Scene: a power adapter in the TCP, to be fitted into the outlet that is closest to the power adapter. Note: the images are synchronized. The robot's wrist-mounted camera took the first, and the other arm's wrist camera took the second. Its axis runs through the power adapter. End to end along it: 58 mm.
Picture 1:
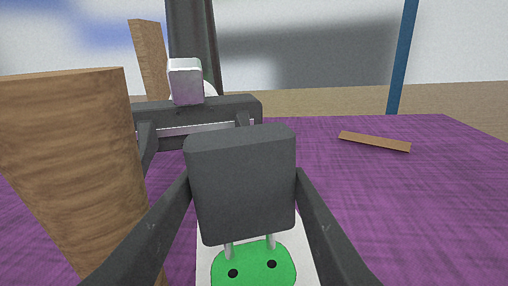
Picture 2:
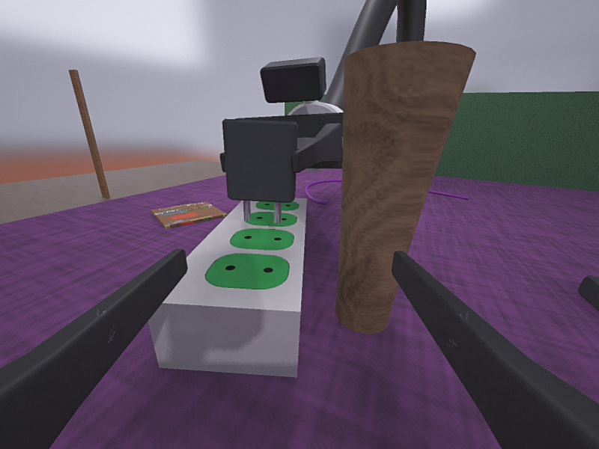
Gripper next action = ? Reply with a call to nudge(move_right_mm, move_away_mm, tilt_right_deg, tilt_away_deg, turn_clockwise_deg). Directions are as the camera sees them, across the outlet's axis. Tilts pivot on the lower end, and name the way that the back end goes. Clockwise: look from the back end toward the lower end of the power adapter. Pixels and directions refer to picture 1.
nudge(0.0, 0.0, 0, 0, 0)
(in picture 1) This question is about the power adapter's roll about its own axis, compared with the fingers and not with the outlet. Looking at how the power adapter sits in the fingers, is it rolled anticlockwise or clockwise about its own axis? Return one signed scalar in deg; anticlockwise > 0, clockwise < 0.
12
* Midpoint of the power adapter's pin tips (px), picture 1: (250, 251)
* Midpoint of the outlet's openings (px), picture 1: (252, 268)
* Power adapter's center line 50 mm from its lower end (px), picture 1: (241, 153)
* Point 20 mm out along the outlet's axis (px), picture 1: (249, 237)
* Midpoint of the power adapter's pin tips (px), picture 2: (262, 221)
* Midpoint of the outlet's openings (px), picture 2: (262, 238)
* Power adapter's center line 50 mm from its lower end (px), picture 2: (261, 136)
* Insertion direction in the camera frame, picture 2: [-0.04, 0.93, 0.37]
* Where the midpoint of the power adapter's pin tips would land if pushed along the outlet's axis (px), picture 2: (262, 238)
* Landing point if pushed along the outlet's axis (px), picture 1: (252, 268)
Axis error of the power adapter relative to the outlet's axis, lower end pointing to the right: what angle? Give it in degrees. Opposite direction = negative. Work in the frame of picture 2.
0
